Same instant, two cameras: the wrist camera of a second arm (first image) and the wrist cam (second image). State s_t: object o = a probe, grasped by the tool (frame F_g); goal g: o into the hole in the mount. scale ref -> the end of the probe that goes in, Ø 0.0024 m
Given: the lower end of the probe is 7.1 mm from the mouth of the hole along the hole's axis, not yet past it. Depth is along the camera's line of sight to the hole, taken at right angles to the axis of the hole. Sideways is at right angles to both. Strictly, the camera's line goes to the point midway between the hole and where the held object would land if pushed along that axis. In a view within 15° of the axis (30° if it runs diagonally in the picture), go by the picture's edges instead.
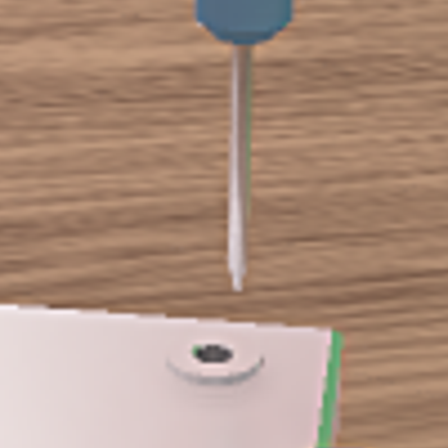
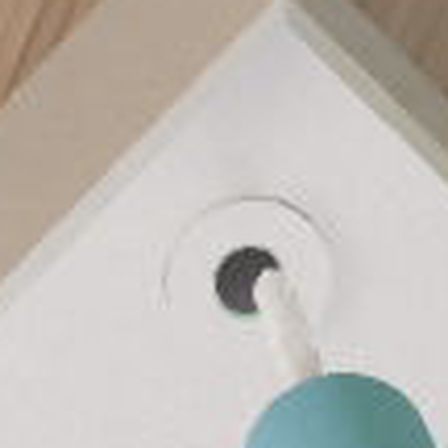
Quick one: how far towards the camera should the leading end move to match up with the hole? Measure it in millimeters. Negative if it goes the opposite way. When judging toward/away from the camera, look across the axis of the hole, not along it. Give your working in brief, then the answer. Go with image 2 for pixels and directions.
Image 2: leading end at [266, 271], hole at [249, 282]
Image 1: leading end at [237, 291], hole at [213, 352]
Let g be the gap along the axis, d the offset away from image 2's camera, and s the offset to the right in image 2
s ≈ 1.2 mm
In image 2 it looks -0.3 mm out along the axis: 0.34 g + 0.94 d - 0.01 s = -0.3
In image 1 it looks 7.1 mm out along the axis: 0.88 g - 0.41 d - 0.26 s = 7.1
Solving: g = 7.1 mm, d = -2.9 mm
Final answer: -2.9

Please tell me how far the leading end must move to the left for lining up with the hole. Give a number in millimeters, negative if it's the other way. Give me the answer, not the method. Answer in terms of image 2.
1.2
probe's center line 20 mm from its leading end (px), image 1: [240, 124]
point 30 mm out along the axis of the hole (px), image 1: [217, 103]
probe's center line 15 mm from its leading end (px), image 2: [296, 353]
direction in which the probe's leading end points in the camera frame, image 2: [0.00, -0.48, 0.88]
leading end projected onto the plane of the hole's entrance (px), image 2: [253, 236]
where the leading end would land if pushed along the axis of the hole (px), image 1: [236, 345]

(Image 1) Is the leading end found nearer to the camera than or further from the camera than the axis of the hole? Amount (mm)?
1.8 mm further
